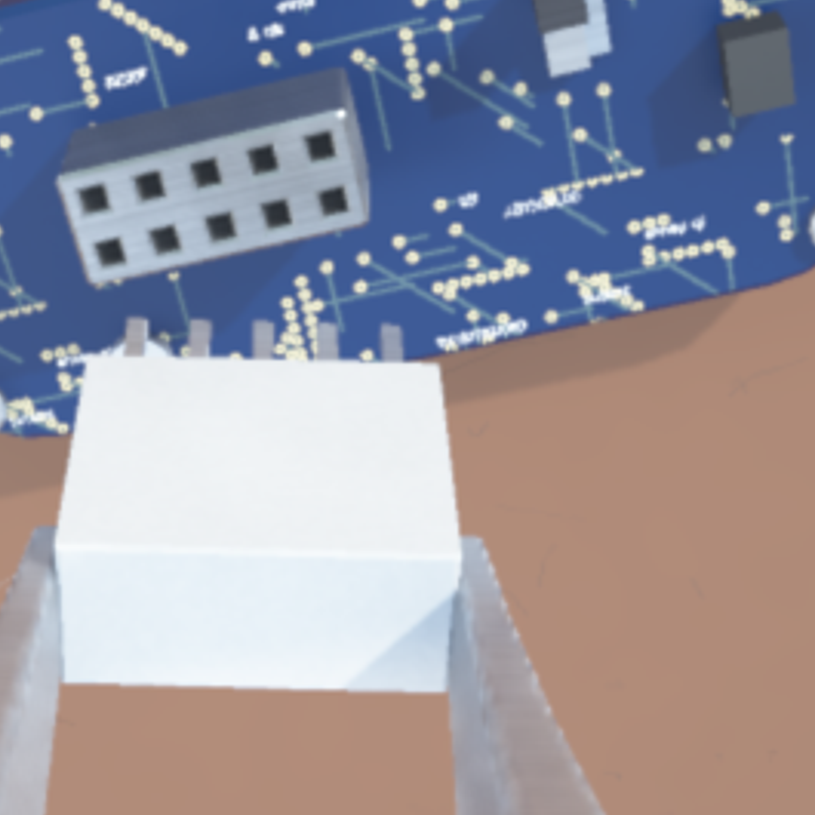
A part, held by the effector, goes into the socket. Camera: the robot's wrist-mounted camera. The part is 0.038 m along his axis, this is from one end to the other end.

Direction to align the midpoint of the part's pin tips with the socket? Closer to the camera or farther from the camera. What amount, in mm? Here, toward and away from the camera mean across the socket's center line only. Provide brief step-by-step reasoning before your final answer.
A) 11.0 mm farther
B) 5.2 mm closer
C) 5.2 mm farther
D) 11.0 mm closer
Tip at (262, 359), socket at (213, 202)
Gap along the axis ≈ 18.9 mm
Pushed straight in, it lands at (269, 264)
Its miss has a component of 56.3 px farther from the camera
Scale that way ≈ 10.76 px/mm
Offset = 56.3 / 10.76 = 5.2 mm
So: B
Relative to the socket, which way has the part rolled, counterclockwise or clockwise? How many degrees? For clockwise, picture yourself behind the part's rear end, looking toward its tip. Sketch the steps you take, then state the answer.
Across its tip, its midline runs from (128, 355) to (397, 362)
Matched to the socket, that would run from (133, 387) to (394, 330)
So it's rolled about 15° clockwise
So: clockwise, 15°
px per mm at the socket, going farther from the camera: 11.0
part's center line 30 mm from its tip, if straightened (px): (249, 551)
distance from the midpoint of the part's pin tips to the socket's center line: 7.6 mm
